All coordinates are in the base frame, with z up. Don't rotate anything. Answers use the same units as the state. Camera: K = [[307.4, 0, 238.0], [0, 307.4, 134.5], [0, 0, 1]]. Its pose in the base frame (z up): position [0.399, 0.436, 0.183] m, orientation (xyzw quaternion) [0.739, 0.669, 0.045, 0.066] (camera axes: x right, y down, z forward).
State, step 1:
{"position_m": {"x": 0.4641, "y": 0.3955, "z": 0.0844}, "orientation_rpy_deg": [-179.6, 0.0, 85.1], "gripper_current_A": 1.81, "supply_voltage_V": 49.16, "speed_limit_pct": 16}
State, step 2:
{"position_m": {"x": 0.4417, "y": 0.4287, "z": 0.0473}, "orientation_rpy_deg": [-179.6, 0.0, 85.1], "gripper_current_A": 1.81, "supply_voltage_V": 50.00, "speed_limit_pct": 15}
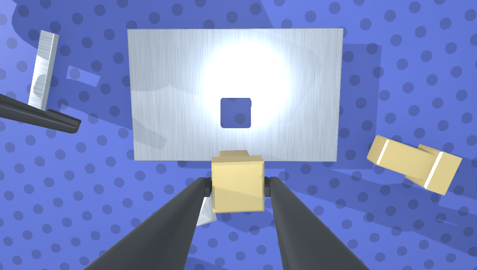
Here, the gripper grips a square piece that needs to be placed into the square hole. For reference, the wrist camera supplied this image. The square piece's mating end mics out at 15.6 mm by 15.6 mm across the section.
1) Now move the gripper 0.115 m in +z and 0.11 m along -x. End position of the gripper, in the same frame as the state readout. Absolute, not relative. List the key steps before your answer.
Now at {"x": 0.4417, "y": 0.4287, "z": 0.0473}
Move by {"x": -0.1100, "y": 0.0000, "z": 0.1150}
x: 0.4417 - 0.1100 = 0.3317
y: 0.4287 + 0.0000 = 0.4287
z: 0.0473 + 0.1150 = 0.1623
=> {"x": 0.3317, "y": 0.4287, "z": 0.1623}

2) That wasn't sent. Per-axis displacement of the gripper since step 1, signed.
{"x": -0.0224, "y": 0.0332, "z": -0.0371}

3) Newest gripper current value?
1.81 A

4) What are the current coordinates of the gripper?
{"x": 0.4417, "y": 0.4287, "z": 0.0473}
